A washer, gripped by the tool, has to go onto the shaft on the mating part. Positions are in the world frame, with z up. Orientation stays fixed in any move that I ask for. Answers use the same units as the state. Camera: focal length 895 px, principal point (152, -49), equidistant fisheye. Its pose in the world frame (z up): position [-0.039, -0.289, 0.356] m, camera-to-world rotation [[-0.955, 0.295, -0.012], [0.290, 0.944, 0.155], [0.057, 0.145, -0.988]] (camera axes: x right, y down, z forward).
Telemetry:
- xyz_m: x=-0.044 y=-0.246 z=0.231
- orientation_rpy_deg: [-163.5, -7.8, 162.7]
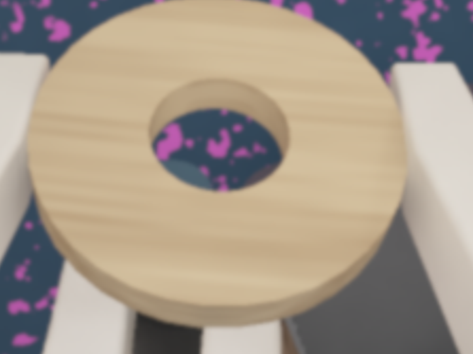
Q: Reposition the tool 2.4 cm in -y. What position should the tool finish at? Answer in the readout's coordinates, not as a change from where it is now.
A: x=-0.044 y=-0.270 z=0.231
